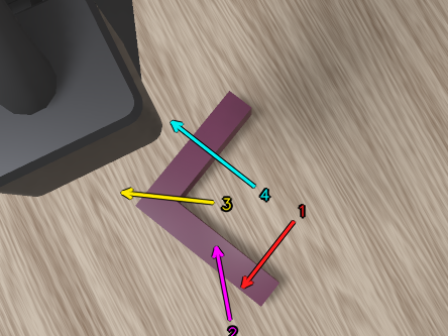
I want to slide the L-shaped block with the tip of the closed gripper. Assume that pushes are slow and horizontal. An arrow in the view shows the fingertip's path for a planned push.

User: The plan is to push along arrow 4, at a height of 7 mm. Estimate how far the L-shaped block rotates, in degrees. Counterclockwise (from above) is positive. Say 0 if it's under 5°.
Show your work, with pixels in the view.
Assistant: The push goes from [254, 186] to [172, 122].
In the view, it goes mostly left.
The center of mass is at [206, 201].
The push's line passes above the center of mass.
Pushing left, above the center of mass, turns it counterclockwise.
Answer: 30
